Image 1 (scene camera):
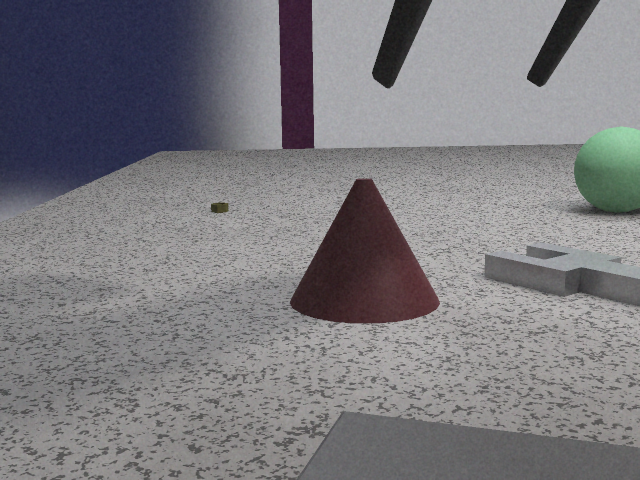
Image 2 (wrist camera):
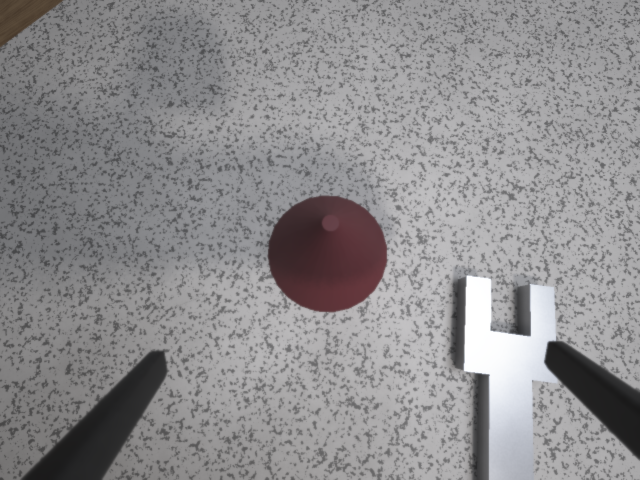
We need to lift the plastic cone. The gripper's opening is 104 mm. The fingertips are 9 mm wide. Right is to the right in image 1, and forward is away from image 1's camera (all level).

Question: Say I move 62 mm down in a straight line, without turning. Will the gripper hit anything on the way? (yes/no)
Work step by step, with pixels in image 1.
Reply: Path of the gripper's tip: (467, 83) to (463, 235)
Height above the table: 99 mm to 37 mm
Nothing is in the way.
Answer: no
